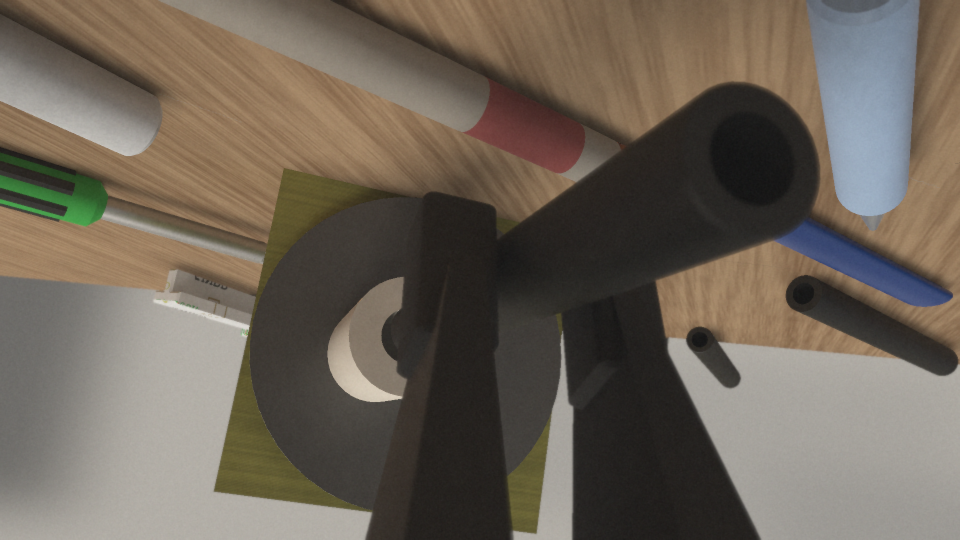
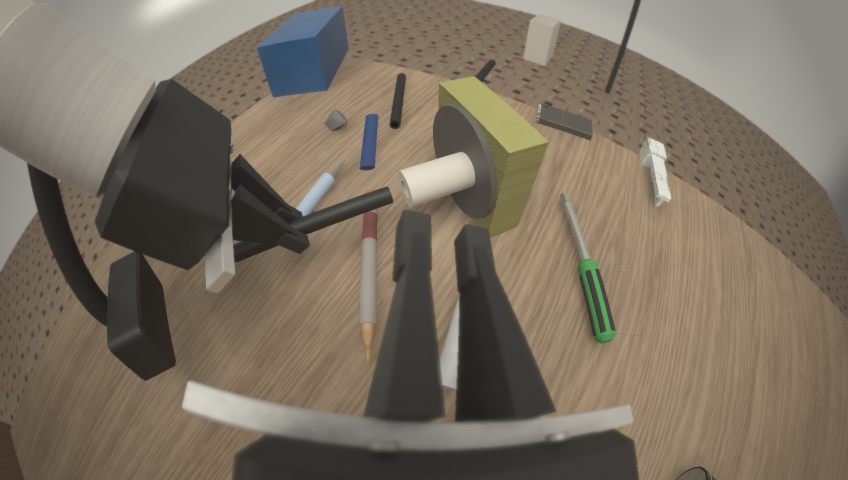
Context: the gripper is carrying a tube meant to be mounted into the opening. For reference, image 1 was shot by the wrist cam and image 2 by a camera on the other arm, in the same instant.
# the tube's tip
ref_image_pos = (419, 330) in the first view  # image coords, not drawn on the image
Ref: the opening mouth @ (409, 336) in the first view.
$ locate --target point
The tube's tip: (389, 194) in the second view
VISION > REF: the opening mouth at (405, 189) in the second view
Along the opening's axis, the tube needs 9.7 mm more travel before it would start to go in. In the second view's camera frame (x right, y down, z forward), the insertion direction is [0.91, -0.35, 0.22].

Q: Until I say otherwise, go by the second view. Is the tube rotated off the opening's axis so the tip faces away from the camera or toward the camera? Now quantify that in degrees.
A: 0°
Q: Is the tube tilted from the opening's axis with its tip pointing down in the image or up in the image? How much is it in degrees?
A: 0°
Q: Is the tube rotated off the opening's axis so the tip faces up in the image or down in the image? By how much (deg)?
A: 0°
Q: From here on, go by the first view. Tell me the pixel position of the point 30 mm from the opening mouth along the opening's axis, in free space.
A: (445, 316)
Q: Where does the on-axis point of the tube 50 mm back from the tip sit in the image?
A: (502, 287)
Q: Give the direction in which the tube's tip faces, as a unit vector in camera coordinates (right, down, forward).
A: [-0.28, 0.18, 0.94]
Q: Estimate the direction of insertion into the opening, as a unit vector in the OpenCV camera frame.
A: [-0.28, 0.18, 0.94]
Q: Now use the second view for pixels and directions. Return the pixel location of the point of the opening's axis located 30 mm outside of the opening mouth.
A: (357, 205)
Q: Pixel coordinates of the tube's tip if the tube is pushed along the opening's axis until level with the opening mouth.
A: (405, 189)
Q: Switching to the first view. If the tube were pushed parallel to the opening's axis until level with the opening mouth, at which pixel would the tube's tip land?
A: (409, 335)
